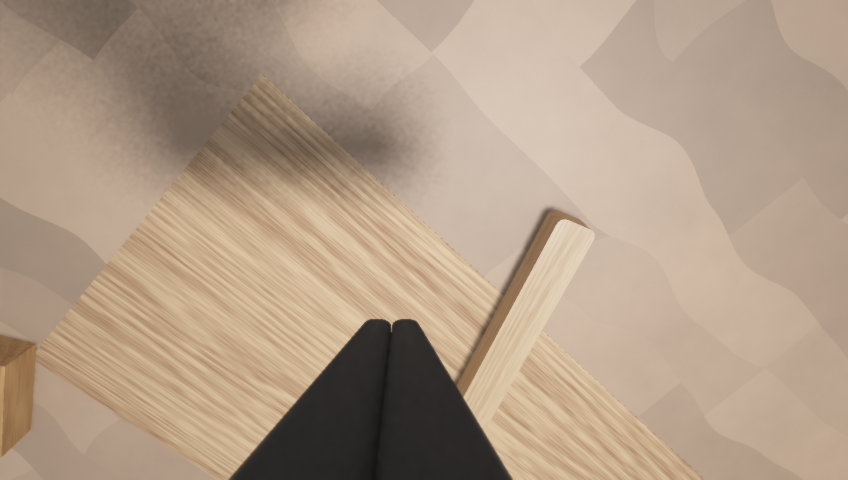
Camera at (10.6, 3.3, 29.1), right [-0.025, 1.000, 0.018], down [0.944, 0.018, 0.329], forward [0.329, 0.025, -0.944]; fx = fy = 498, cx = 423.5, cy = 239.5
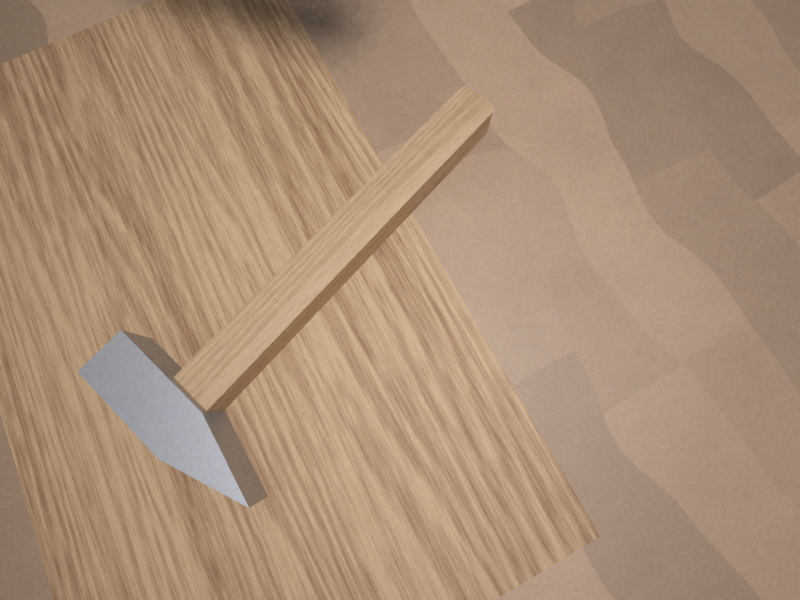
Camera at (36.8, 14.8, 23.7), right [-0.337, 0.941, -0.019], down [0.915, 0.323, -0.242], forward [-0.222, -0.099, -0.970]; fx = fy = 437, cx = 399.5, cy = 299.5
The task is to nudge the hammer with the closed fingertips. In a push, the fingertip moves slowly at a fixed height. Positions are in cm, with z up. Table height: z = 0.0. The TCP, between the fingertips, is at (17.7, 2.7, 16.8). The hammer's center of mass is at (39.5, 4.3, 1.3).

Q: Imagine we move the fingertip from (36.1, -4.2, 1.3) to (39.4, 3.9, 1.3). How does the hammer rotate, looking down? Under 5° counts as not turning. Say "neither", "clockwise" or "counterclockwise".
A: neither
